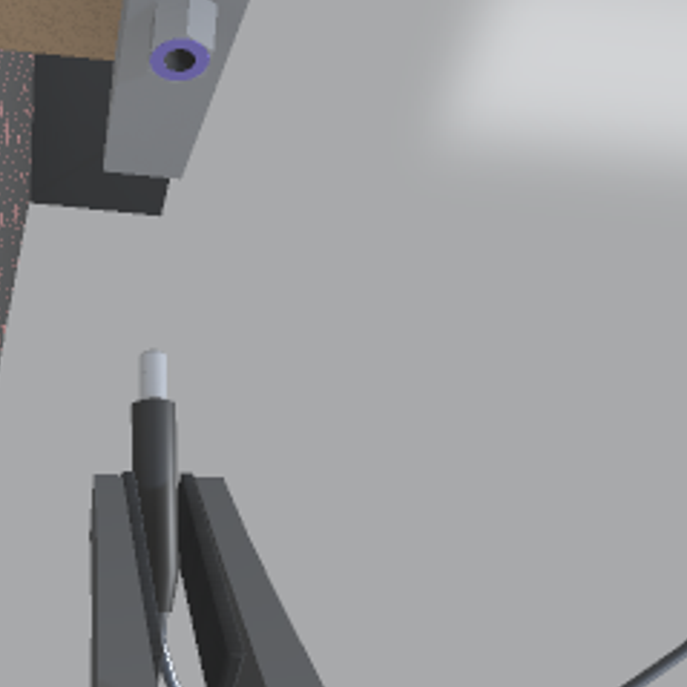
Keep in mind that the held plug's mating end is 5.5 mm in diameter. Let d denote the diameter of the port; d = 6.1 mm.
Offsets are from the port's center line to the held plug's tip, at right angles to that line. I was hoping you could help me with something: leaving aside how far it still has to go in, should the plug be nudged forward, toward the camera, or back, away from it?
forward
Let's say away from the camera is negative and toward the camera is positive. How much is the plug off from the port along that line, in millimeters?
-16.4 mm
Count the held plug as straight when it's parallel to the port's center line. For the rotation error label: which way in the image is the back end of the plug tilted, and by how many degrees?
Right, 6°
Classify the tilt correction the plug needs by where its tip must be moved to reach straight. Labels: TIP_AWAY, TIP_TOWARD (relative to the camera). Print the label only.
TIP_TOWARD
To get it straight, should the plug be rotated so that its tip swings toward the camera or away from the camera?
Toward the camera
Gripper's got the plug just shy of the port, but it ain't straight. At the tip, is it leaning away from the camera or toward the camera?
Away
